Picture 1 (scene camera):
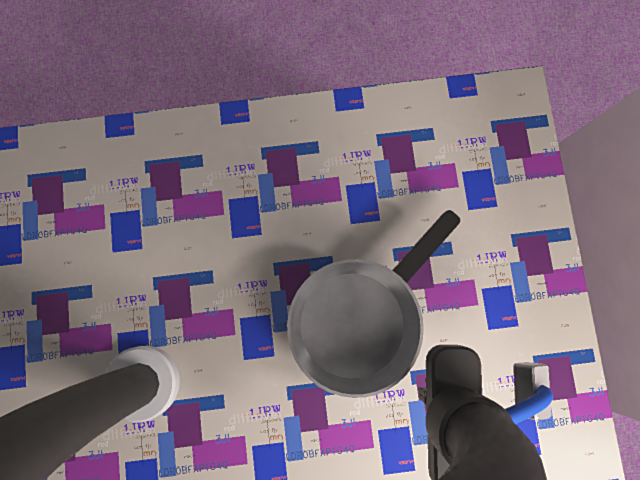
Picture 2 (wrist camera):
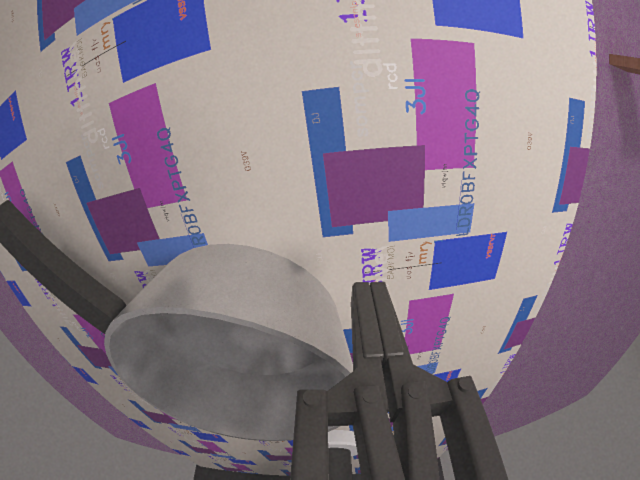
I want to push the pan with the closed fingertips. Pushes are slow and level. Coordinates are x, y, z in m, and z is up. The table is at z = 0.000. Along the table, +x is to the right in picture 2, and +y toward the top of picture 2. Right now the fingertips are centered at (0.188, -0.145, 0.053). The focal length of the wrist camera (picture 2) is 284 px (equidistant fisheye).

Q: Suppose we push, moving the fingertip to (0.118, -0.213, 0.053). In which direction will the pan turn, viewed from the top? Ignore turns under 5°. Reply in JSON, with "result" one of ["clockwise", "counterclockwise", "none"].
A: {"result": "none"}

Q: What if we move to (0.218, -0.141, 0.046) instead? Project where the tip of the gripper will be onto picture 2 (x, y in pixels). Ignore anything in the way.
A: (436, 273)

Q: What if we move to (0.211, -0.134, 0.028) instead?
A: (411, 236)

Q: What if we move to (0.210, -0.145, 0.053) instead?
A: (420, 291)

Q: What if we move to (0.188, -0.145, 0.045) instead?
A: (365, 281)
